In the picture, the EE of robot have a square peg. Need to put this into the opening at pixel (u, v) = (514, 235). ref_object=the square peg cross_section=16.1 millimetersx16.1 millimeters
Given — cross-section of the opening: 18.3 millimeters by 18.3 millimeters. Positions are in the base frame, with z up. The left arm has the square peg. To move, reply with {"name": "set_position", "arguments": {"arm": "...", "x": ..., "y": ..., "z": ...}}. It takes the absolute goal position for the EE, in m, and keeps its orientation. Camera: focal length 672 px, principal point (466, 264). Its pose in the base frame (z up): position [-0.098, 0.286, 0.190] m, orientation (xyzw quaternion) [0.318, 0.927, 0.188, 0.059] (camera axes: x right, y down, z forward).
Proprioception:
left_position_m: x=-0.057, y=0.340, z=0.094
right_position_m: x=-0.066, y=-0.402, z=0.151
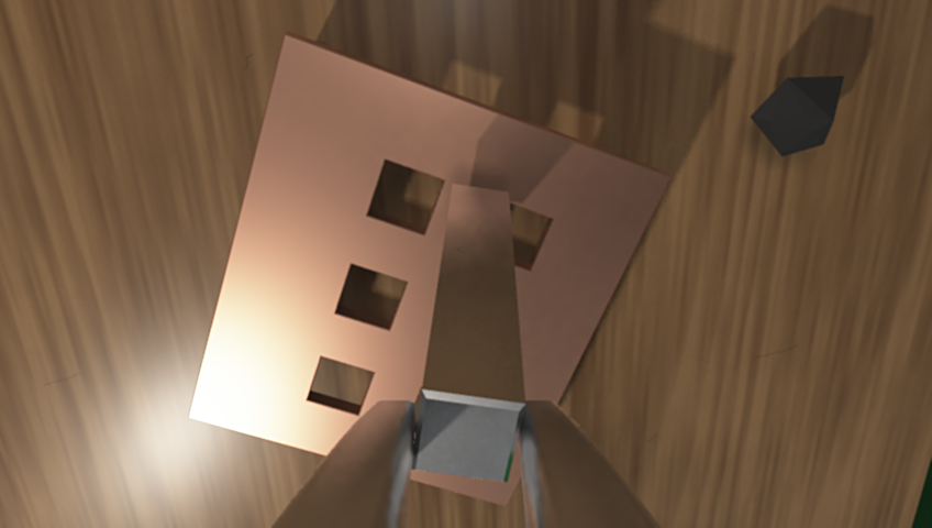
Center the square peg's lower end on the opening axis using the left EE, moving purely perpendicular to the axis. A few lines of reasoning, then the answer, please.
Now at x=-0.057, y=0.340, z=0.094
Move by x=-0.003, y=0.015, z=0.000
x: -0.057 - 0.003 = -0.060
y: 0.340 + 0.015 = 0.355
z: 0.094 + 0.000 = 0.094
=> {"name": "set_position", "arguments": {"arm": "left", "x": -0.060, "y": 0.355, "z": 0.094}}
